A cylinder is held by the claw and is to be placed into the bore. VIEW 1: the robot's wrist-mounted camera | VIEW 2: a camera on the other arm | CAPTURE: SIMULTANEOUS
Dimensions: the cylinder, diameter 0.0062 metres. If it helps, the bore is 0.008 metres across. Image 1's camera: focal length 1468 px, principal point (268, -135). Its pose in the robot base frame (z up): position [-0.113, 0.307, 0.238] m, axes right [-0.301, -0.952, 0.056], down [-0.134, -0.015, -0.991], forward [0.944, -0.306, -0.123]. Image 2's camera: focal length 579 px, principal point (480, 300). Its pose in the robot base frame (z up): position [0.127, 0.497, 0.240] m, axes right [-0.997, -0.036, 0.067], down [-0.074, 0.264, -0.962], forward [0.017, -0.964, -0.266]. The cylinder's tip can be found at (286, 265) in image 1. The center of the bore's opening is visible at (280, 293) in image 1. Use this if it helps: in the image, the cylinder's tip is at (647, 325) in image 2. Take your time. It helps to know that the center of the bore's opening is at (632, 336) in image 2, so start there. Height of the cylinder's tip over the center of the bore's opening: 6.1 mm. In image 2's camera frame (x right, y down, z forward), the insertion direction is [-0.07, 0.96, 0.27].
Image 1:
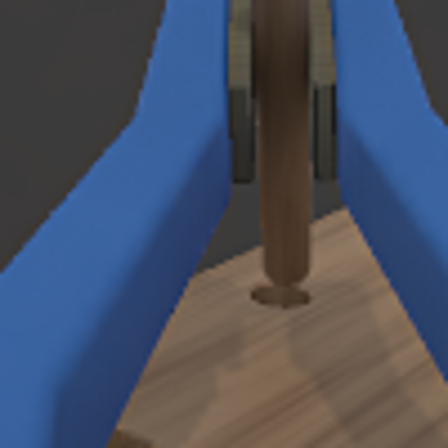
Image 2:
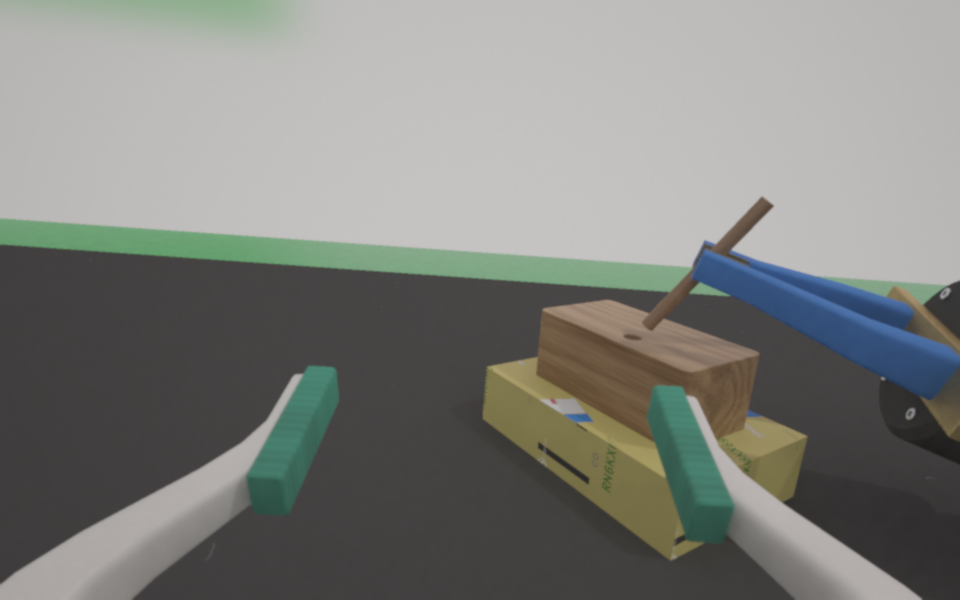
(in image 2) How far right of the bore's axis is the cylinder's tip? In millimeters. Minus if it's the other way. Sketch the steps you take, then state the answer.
Lower end at (647, 325), bore at (632, 336)
Gap along the axis ≈ 6.1 mm
Pushed straight in, it lands at (645, 338)
Its miss has a component of 12.9 px right
Scale that way ≈ 2.29 px/mm
Offset = 12.9 / 2.29 = 5.6 mm
=> 5.6
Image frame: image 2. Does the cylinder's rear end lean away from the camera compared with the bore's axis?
No
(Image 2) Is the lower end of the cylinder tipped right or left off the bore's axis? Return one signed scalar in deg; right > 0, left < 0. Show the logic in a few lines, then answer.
Lower end at (647, 325)
50 mm back along its center line: (728, 241)
If it were straight, that would be at (664, 214)
The difference has a component of 67.8 px right
At about 2.53 px/mm, that's 67.8 / 2.53 = 26.8 mm
Its rear end leans asin(26.8 / 50) = 32° that way, so its lower end points left
=> -32
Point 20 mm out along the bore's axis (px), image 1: (289, 146)
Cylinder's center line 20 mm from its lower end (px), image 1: (284, 164)
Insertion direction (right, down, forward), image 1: [-0.06, 0.99, 0.12]
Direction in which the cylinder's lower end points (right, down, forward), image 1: [0.02, 0.77, 0.64]
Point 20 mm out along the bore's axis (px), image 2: (638, 294)
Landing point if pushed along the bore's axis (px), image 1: (284, 311)
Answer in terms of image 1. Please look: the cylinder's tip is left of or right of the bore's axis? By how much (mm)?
0.5 mm right
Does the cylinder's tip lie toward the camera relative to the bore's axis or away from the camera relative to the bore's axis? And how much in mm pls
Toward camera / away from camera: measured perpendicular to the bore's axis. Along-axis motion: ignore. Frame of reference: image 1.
5.6 mm toward
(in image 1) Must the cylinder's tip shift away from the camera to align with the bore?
Yes
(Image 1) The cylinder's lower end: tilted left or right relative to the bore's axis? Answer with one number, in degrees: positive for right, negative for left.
3
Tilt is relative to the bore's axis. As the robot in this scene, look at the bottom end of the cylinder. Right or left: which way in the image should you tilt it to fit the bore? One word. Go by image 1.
left
